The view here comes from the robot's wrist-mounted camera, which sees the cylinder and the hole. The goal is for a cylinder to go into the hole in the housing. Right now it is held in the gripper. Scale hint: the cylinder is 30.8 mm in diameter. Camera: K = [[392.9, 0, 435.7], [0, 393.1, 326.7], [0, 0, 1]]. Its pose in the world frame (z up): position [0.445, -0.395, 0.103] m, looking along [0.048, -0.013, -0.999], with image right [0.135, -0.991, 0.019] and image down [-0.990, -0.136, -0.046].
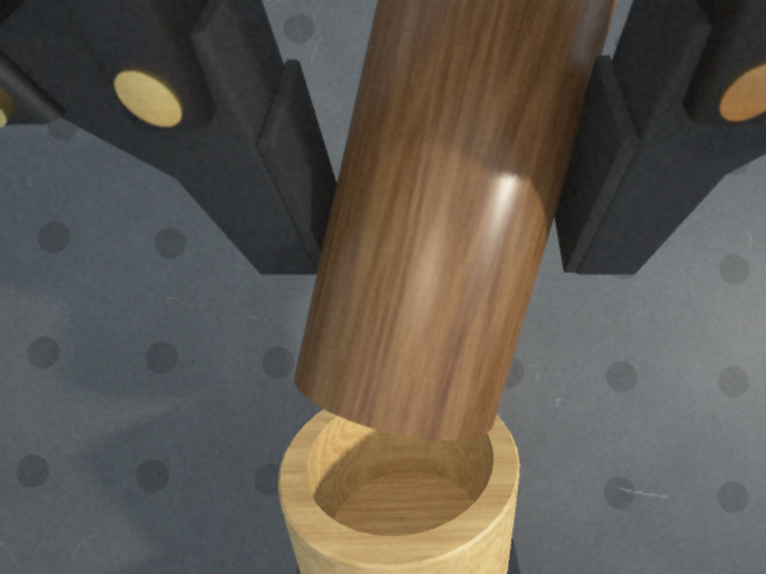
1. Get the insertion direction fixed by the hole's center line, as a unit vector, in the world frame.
[-0.85, -0.14, -0.51]
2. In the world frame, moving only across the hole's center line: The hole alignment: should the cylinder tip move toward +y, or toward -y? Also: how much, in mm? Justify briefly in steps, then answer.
Move to the right ≈ 0.0 mm, along [0.21, -0.97, -0.09]
Move further from the camera ≈ 0.0 mm, along [0.48, 0.18, -0.86]
y: 0.0 × -0.97 + 0.0 × 0.18 = 0.0 mm
Answer: 0.0 mm
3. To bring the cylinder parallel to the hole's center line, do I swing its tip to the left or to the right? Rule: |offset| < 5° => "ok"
Right
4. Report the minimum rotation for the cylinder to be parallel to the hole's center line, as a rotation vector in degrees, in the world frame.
[-5, -21, 14]
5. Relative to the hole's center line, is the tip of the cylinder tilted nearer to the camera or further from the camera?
Nearer
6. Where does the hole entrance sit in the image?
(401, 450)
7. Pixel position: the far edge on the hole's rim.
(397, 394)
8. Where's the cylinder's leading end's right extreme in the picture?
(490, 412)
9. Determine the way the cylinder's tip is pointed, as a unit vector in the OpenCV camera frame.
[-0.25, 0.96, 0.12]
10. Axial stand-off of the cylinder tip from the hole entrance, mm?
12.0 mm
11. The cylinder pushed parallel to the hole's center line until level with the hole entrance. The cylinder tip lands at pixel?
(401, 450)
